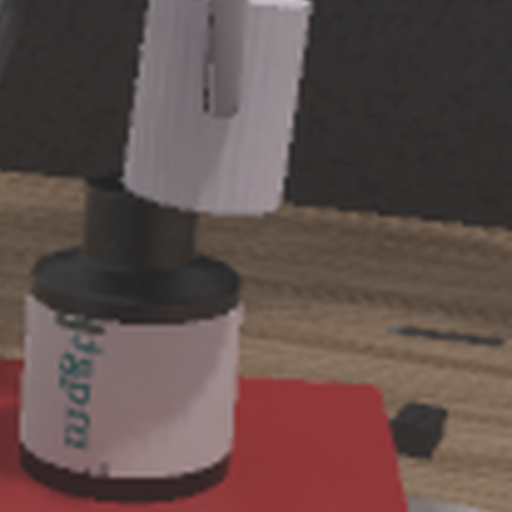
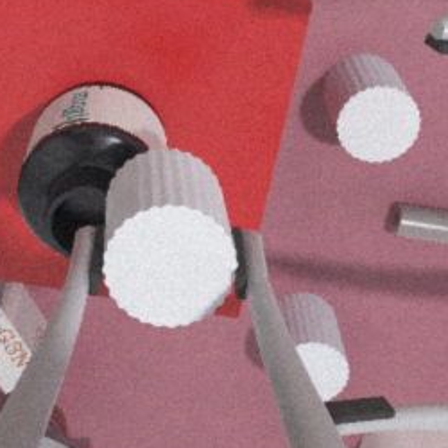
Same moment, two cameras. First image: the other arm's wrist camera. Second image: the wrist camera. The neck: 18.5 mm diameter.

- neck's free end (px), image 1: (142, 184)
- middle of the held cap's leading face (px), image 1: (201, 191)
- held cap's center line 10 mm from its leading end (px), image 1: (211, 126)
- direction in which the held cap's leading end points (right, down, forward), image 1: [-0.15, 0.99, 0.04]
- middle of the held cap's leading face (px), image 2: (164, 202)
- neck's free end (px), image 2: (85, 226)
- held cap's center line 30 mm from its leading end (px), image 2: (169, 265)
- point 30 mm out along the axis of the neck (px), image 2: (72, 300)
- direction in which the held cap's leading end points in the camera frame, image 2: [0.02, -0.32, 0.95]
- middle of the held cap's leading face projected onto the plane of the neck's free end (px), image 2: (164, 196)
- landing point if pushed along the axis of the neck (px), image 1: (200, 210)
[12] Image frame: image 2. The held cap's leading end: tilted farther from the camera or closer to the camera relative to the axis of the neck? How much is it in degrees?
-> farther, 5 deg
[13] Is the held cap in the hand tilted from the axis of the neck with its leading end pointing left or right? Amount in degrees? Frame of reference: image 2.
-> left, 2 deg
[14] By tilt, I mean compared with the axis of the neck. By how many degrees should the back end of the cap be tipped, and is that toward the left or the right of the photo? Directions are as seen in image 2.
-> 2°, toward the left.
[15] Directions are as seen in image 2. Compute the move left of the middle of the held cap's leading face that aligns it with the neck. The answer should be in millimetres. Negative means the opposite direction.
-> 16
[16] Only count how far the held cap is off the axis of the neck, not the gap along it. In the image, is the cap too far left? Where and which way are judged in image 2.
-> No
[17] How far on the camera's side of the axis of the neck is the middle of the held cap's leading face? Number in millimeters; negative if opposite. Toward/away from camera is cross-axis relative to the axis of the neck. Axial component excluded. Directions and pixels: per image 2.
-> 9
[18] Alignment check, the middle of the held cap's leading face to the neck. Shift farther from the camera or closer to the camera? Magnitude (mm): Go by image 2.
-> farther, 9 mm
